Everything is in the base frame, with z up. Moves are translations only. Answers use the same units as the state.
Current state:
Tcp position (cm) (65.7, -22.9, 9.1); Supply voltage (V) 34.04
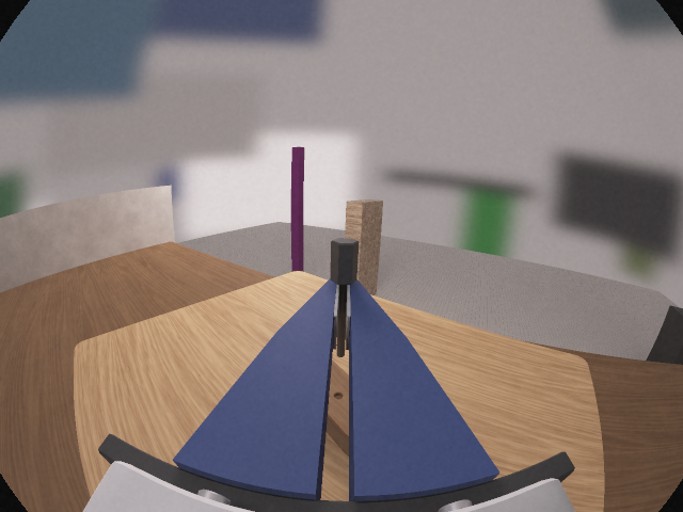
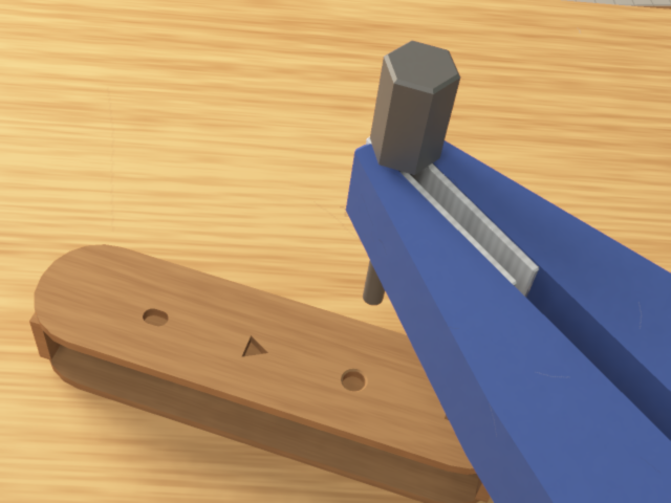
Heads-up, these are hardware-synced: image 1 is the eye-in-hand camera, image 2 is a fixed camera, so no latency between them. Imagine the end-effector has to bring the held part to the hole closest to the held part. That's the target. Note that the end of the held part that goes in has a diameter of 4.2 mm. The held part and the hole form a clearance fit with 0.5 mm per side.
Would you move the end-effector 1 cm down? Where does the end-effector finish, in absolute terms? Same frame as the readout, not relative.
(65.7, -22.9, 8.1)
